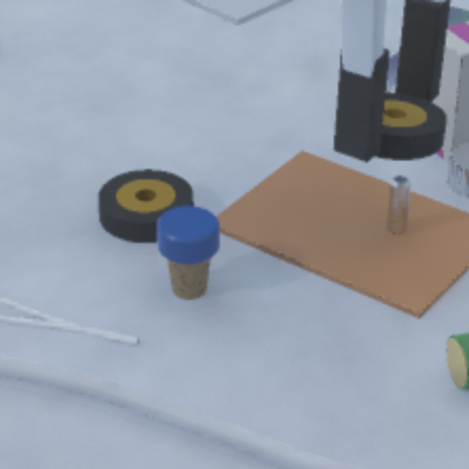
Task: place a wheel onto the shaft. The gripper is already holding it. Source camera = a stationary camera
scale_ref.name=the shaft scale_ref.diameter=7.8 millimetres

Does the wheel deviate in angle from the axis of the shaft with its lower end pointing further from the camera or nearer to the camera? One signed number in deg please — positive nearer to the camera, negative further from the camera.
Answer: 6
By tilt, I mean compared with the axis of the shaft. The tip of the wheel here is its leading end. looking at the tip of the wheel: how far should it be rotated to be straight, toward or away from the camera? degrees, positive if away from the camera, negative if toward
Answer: +6°
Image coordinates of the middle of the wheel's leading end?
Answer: (391, 138)
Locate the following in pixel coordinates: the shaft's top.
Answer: (400, 179)
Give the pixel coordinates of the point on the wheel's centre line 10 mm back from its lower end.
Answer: (395, 113)
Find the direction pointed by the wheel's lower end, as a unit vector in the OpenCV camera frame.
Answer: [-0.03, 0.89, 0.46]
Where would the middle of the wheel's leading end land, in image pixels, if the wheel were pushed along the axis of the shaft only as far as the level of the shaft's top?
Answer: (389, 175)
